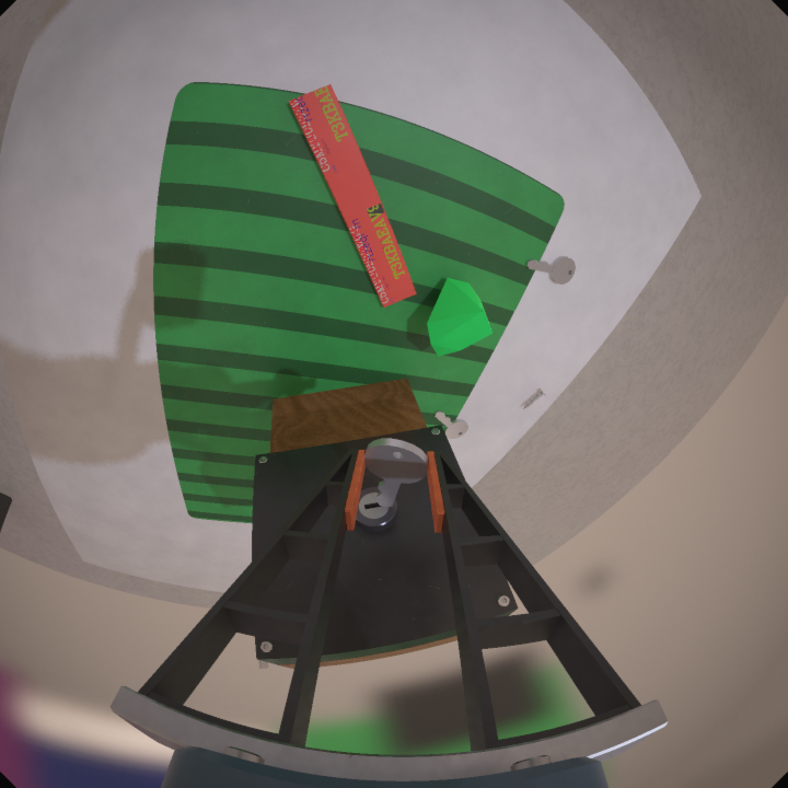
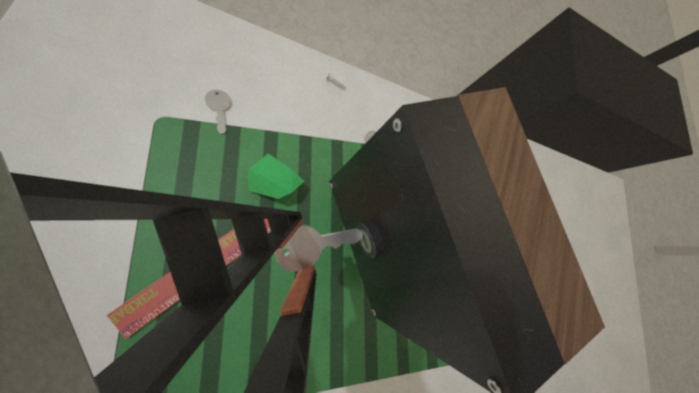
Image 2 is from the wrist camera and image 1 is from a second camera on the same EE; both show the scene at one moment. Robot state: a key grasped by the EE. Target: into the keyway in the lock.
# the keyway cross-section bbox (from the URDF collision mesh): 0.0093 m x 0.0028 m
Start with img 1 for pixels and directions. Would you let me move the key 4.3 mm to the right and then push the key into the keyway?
Not yet. That move goes the wrong way. Tilt the key's tail end 9° to the left and 6° further from the camera, pivoting on its tip. Roll it 25° anticlockwise, as seen from its tail end. Move the key 4.3 mm to the left. Then push it straight in.

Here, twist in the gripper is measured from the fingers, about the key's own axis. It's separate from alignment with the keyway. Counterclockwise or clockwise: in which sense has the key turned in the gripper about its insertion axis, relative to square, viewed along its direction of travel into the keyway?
Clockwise

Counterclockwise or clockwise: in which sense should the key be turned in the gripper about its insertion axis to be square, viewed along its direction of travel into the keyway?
Counterclockwise
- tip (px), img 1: (383, 504)
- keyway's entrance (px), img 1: (374, 505)
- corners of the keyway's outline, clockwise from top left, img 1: (364, 504), (383, 501), (384, 506), (365, 509)
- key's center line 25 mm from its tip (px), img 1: (390, 479)
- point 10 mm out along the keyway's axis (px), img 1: (372, 494)
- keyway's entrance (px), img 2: (365, 241)
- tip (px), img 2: (361, 234)
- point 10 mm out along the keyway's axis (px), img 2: (350, 246)
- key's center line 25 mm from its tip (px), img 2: (323, 242)
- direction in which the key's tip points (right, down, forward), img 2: [0.88, -0.11, 0.46]
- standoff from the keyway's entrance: 0.9 mm
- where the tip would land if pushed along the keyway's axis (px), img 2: (363, 234)
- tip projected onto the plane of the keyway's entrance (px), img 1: (383, 505)

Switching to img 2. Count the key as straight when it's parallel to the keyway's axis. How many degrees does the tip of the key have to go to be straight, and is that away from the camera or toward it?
8°, toward the camera

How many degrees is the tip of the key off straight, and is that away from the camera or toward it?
8°, away from the camera
